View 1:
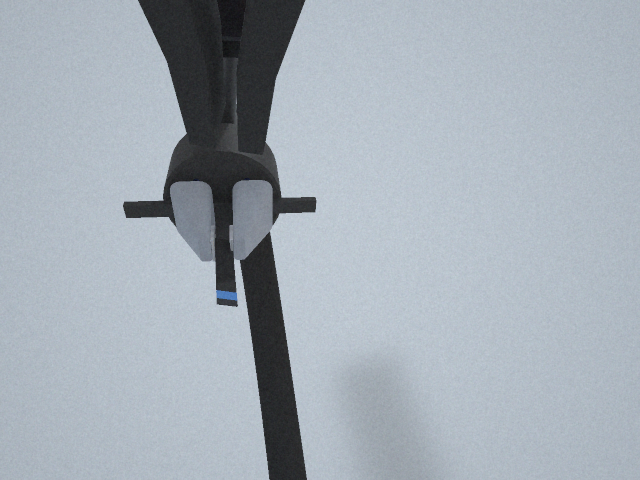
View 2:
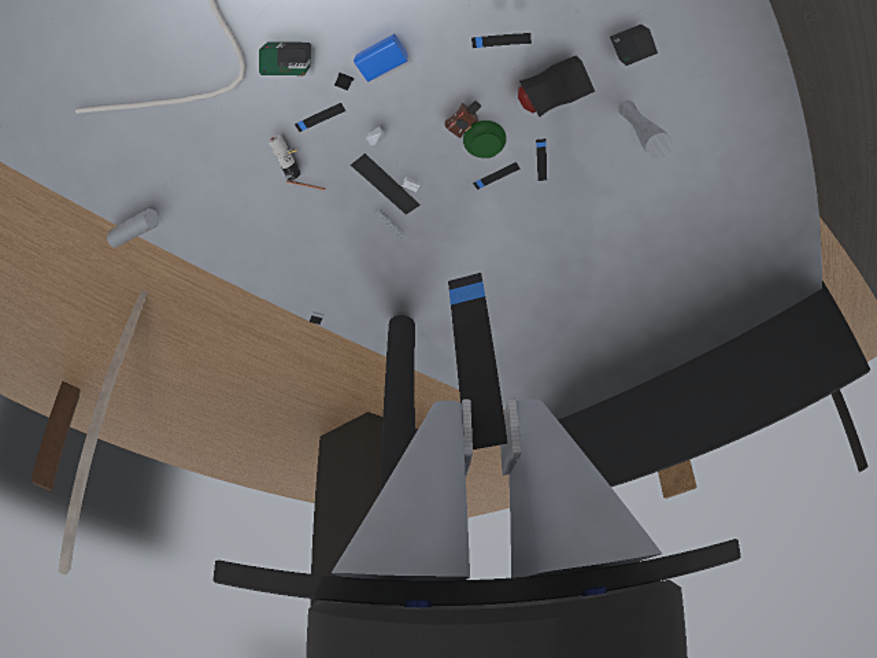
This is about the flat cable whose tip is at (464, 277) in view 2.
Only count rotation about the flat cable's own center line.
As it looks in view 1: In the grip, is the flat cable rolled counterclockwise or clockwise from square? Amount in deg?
clockwise, 19 deg
